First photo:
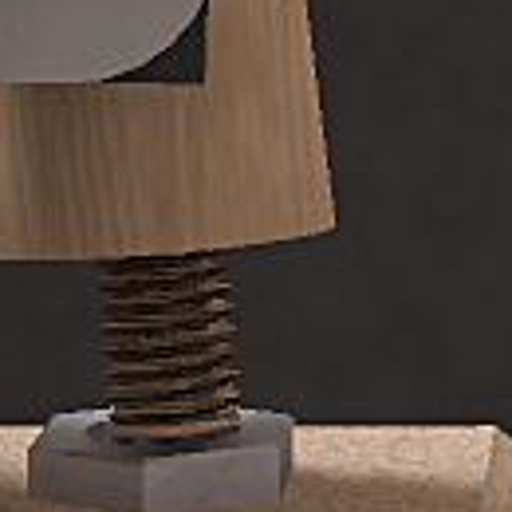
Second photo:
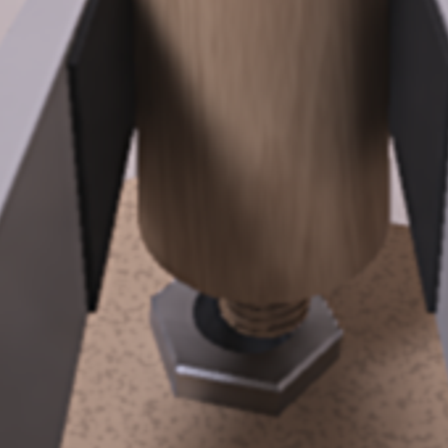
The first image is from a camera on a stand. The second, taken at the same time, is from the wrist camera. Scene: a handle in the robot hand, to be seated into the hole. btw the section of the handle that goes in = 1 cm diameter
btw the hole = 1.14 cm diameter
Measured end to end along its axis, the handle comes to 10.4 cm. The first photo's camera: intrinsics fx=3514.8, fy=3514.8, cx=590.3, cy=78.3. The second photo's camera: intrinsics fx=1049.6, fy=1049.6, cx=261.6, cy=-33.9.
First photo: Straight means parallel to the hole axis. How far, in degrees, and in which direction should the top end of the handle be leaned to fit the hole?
4° to the right
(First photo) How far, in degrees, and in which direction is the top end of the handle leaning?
4° to the left
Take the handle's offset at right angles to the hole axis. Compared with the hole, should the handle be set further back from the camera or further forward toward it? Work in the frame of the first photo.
Further back
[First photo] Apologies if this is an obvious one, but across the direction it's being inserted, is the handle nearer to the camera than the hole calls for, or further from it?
nearer
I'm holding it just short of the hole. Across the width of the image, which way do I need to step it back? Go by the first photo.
To the left.
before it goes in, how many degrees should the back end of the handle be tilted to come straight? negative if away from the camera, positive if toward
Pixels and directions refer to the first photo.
+4°
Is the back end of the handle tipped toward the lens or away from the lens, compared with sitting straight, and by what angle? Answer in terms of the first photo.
Away from the lens, 4°
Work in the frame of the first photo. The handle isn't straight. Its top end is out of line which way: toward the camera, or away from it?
away
